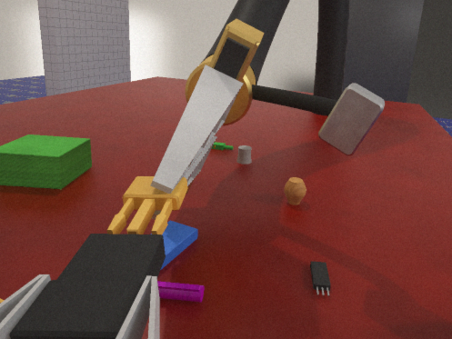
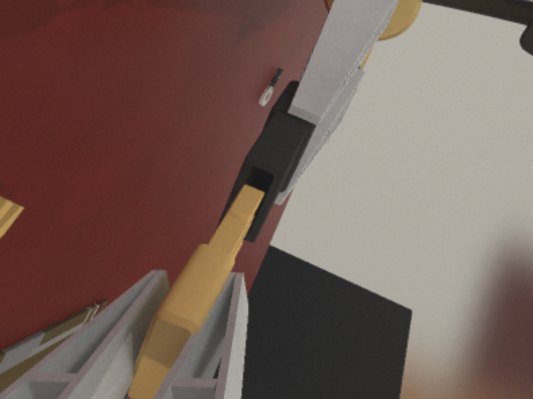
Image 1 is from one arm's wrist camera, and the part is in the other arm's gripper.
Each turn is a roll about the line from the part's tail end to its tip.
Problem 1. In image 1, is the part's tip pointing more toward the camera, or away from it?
Toward

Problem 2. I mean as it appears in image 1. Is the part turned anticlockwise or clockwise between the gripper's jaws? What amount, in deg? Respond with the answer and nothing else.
26 deg anticlockwise

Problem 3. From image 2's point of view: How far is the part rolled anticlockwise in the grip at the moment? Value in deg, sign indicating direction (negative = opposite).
-26

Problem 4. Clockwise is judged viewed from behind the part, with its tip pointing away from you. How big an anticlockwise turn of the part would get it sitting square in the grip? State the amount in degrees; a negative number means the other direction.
26

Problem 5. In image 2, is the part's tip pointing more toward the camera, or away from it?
Away
